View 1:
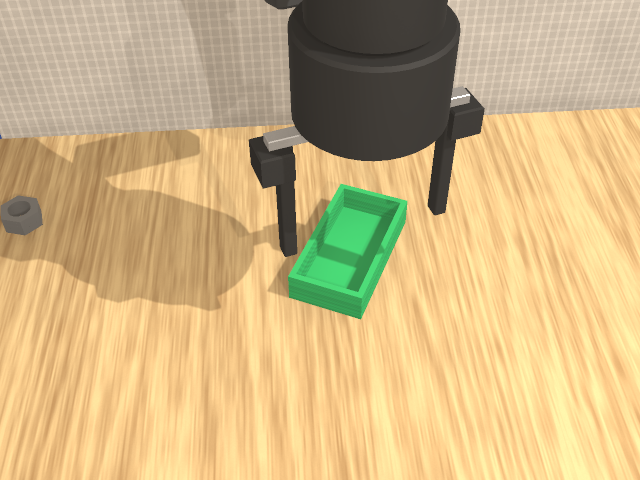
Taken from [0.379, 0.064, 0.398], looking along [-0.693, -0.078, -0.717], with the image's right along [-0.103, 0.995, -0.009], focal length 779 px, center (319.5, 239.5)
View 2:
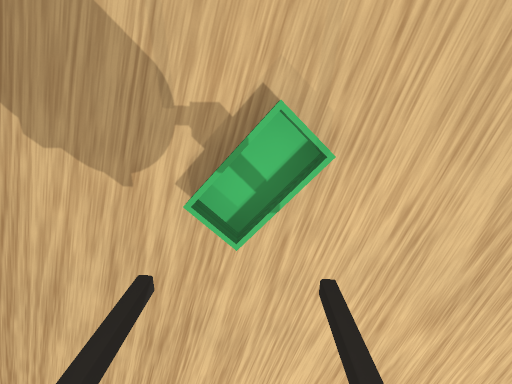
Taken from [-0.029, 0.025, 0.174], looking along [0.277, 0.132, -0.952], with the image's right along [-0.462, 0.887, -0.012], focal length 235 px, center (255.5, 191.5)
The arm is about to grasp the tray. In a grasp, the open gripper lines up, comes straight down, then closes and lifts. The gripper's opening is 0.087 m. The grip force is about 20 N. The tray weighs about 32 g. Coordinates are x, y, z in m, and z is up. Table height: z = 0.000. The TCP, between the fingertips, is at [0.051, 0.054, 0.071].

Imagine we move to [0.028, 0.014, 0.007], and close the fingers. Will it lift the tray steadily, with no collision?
Yes

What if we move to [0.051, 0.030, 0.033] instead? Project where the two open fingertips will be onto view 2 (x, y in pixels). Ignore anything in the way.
[144, 230] and [274, 233]

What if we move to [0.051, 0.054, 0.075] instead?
[150, 288] and [321, 292]

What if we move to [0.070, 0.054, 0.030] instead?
[169, 262] and [291, 265]

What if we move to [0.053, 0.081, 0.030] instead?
[214, 260] and [337, 263]

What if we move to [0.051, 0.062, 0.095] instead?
[148, 326] and [348, 331]

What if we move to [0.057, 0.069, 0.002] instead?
[205, 238] and [311, 240]
